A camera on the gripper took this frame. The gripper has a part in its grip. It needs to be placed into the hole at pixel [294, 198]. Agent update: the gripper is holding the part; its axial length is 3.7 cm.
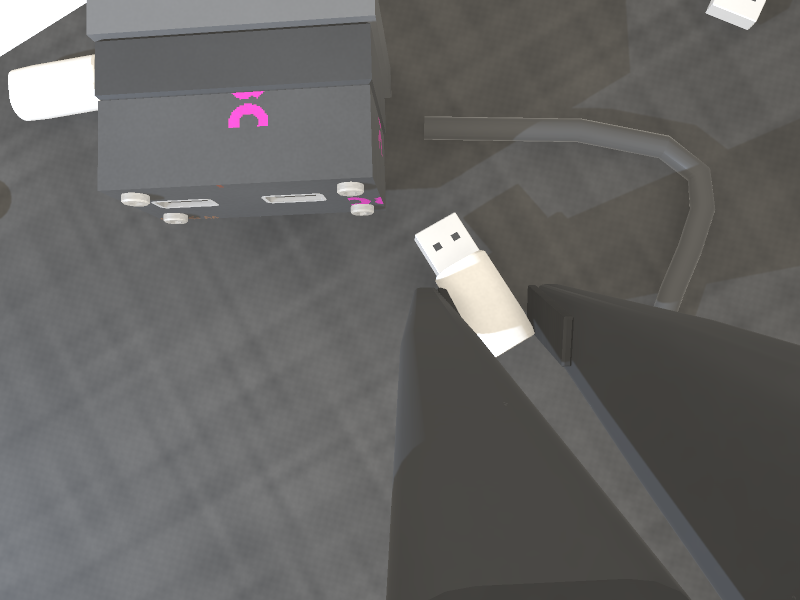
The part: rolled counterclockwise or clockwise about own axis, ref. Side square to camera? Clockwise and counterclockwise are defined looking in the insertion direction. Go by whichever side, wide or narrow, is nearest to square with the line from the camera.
clockwise
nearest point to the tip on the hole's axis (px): (294, 218)
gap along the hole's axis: 4.8 mm
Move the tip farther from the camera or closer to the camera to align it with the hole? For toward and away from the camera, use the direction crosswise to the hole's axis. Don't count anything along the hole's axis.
closer
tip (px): (434, 225)
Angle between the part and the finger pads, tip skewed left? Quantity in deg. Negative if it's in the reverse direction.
28
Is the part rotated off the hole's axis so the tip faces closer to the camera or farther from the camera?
farther
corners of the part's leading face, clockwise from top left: (414, 234), (455, 211), (453, 217), (414, 240)
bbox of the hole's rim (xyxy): [264, 194, 323, 202]
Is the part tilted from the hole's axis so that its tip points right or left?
left
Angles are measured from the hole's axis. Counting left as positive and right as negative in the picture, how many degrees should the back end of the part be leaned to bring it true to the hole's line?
28°
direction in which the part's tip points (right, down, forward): [-0.51, -0.84, 0.18]
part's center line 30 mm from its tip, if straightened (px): (438, 343)
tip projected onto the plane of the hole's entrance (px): (433, 207)
